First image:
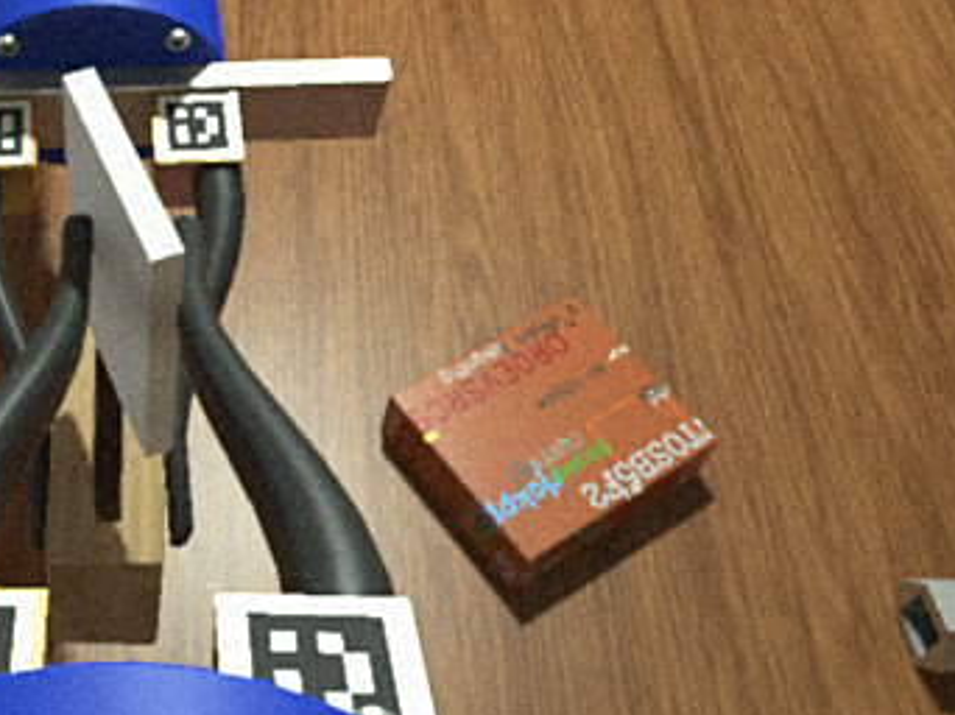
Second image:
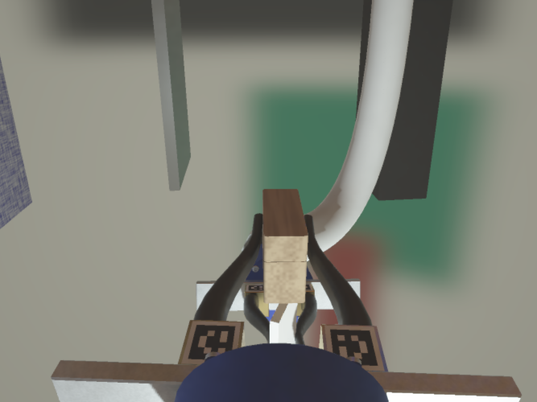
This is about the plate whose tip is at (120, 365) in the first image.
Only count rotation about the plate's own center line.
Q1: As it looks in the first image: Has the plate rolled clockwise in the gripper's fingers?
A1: No

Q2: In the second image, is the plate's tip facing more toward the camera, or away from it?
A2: Toward

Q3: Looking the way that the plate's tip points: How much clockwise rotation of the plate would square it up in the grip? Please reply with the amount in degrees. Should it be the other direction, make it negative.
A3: 22

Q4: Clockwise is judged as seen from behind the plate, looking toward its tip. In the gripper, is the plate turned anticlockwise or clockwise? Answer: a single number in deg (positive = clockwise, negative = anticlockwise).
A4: -22

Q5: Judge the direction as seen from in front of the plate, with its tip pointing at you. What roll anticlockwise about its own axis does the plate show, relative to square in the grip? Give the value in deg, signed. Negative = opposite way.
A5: -22
